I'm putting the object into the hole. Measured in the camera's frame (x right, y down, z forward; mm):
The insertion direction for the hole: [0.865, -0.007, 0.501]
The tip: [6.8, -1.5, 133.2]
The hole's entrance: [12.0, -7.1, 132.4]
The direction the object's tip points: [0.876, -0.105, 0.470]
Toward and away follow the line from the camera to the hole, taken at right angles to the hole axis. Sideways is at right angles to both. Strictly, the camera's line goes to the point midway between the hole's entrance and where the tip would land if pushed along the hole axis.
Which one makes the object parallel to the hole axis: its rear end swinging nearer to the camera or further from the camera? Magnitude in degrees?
nearer, 2 degrees
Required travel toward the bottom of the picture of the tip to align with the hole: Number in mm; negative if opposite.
-5.6
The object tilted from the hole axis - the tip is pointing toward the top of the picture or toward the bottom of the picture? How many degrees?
up, 6 degrees
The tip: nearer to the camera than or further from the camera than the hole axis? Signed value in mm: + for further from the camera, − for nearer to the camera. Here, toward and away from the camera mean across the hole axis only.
+3.1
